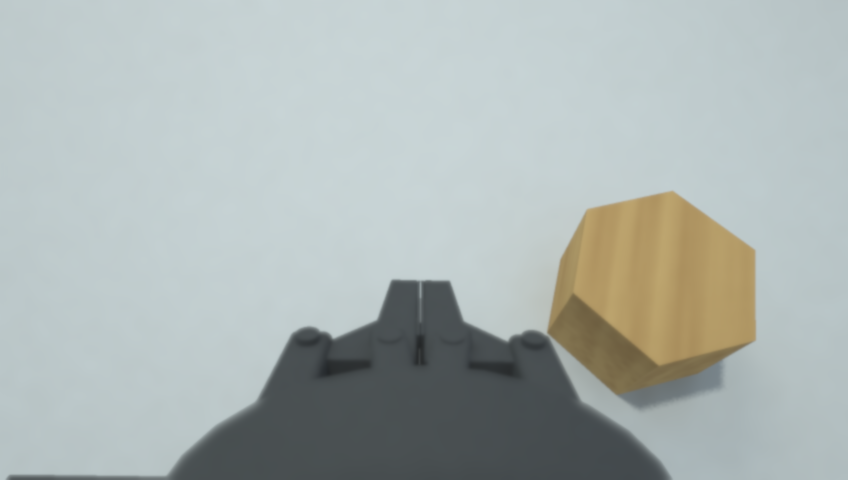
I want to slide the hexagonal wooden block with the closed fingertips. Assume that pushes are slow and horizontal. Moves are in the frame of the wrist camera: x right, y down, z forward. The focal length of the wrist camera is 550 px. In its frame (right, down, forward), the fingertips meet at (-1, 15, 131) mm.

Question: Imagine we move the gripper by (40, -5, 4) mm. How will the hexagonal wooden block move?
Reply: It slides along with almost no turn.
